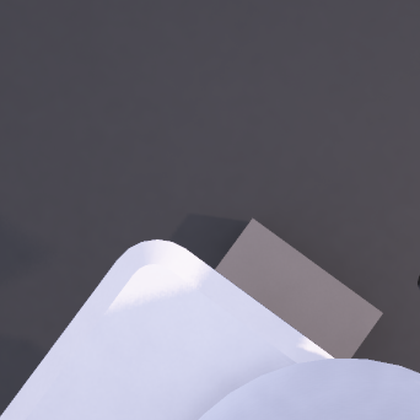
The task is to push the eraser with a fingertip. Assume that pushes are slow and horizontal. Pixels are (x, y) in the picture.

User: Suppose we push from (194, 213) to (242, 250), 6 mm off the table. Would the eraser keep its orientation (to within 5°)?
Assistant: Yes.

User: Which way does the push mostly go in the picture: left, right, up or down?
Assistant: right
